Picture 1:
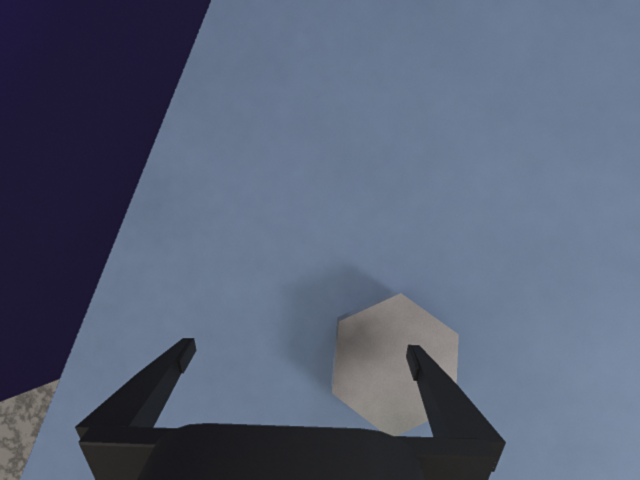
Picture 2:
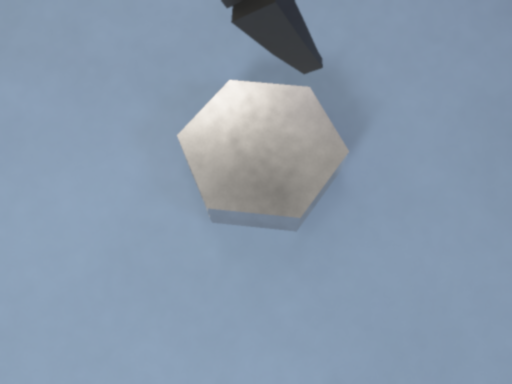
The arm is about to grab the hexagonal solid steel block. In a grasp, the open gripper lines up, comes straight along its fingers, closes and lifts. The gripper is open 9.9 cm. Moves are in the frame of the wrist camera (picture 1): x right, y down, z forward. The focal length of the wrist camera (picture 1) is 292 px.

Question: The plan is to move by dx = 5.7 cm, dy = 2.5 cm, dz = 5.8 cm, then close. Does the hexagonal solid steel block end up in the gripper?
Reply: Yes

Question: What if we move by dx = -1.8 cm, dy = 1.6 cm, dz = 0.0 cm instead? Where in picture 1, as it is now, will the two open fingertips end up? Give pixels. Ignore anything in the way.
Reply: [157, 378] and [368, 385]

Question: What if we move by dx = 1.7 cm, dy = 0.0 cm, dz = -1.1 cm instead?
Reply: [225, 352] and [454, 359]

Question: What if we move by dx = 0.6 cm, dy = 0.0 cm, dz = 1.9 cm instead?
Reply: [221, 330] and [406, 336]

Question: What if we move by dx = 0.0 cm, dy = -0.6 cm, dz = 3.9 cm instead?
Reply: [223, 311] and [387, 316]

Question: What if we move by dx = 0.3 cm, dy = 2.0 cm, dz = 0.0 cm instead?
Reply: [201, 387] and [412, 394]

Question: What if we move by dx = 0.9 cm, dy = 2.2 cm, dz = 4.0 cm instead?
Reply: [238, 356] and [401, 361]

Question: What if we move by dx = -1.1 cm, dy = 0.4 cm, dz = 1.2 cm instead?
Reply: [185, 343] and [378, 348]

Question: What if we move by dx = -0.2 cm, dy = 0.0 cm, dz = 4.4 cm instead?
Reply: [223, 318] and [382, 323]
